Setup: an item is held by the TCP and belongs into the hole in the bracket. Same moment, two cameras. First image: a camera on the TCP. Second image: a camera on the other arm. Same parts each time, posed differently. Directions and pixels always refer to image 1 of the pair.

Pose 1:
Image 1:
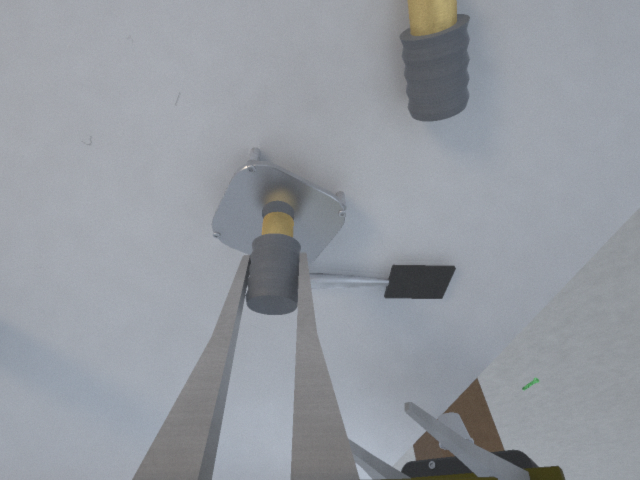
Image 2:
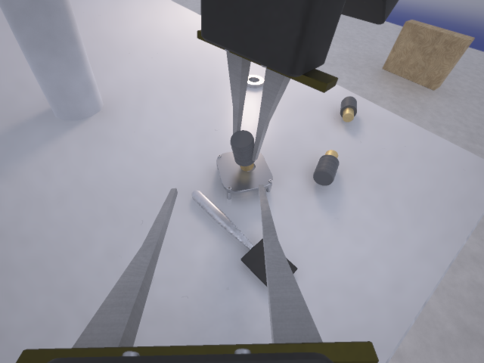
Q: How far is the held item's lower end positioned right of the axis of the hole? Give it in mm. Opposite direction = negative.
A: 0.4
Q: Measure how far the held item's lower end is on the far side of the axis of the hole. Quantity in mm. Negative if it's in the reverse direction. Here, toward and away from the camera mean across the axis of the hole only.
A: 2.2
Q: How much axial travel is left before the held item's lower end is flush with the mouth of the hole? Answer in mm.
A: 2.4 mm

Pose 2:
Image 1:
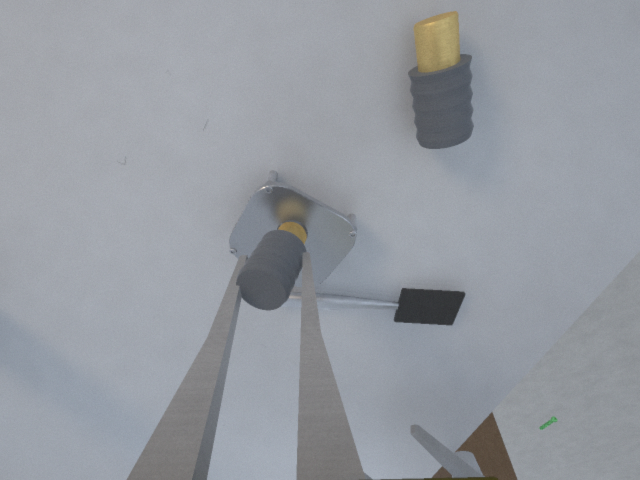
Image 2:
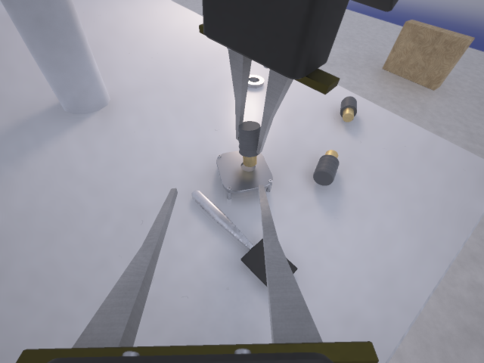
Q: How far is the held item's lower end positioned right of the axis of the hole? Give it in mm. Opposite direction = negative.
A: 0.3
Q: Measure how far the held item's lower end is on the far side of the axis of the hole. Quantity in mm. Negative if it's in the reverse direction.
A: -2.0
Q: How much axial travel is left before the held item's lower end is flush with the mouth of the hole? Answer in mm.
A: 3.7 mm

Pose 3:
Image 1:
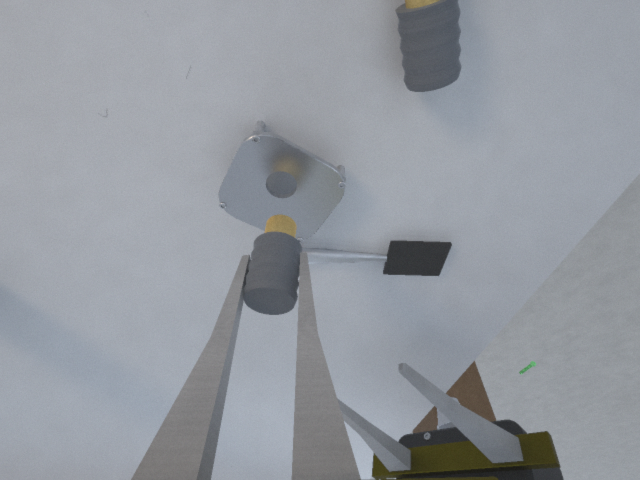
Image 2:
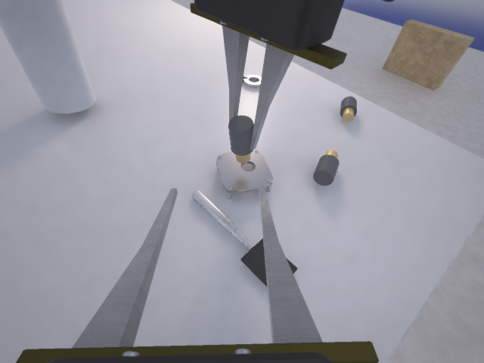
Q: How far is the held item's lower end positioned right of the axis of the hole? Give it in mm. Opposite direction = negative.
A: 2.9
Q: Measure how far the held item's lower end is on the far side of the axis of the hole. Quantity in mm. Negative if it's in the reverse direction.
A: 10.4
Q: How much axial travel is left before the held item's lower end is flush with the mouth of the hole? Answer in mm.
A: 20.0 mm

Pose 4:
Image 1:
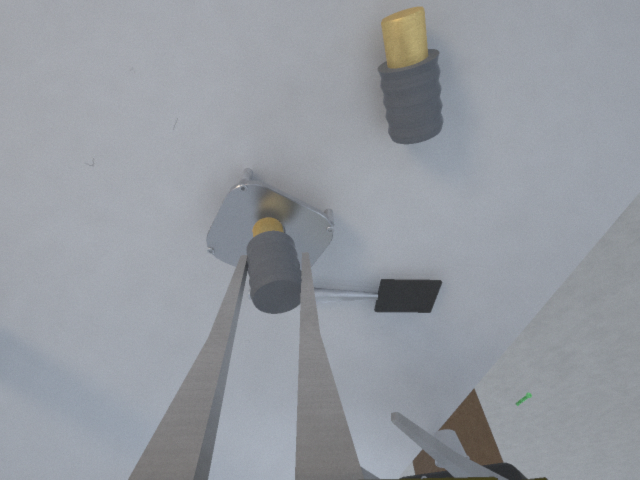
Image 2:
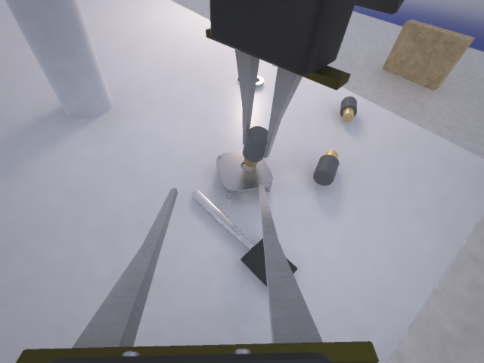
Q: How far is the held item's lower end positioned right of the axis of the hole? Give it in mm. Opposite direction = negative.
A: -1.1
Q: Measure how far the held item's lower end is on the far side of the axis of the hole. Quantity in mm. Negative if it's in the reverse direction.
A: -3.9
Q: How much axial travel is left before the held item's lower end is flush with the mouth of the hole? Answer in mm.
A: 4.0 mm
